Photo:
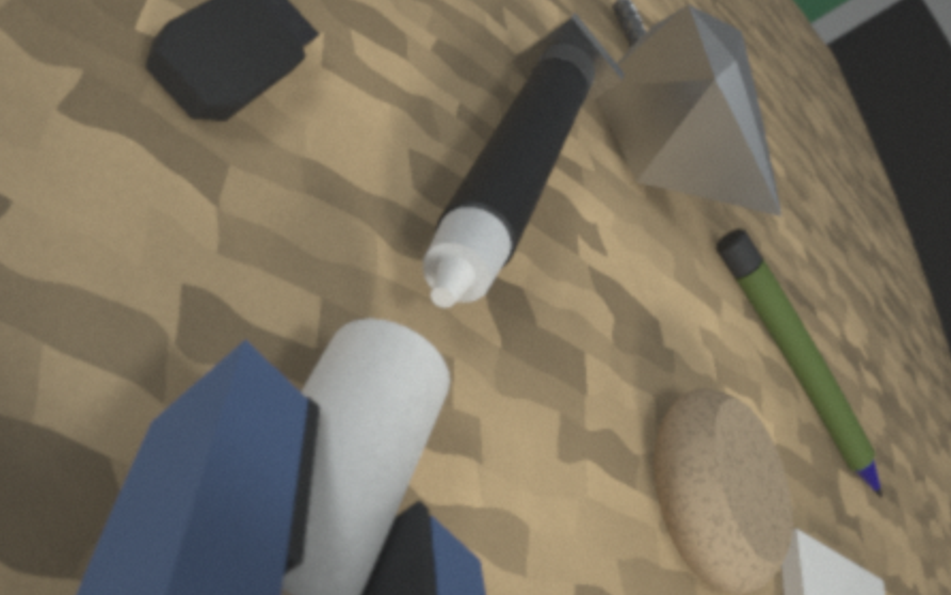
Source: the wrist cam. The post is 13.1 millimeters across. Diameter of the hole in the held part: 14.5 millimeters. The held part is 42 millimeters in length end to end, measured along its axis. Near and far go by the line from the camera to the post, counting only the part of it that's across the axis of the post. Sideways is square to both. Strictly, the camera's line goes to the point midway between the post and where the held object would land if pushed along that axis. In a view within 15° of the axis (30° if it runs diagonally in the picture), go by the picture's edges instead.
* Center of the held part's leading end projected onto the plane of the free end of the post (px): (433, 290)
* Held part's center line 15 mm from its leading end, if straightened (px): (347, 438)
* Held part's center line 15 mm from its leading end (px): (351, 443)
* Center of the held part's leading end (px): (389, 366)
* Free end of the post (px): (442, 297)
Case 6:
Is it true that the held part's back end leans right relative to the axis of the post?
Yes
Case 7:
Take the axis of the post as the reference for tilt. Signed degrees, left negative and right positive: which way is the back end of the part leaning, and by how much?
+3°
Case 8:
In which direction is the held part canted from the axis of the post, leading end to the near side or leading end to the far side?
Near side
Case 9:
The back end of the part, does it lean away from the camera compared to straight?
Yes
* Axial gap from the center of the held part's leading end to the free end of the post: 1.9 cm
